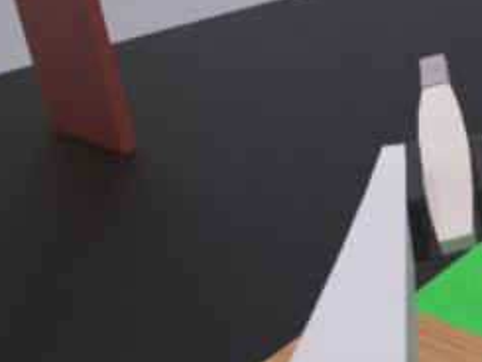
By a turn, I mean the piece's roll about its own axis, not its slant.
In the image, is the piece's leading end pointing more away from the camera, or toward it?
Away
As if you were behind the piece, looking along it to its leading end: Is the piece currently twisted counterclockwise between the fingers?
Yes
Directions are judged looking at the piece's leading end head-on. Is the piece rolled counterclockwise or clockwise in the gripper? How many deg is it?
8.2° clockwise
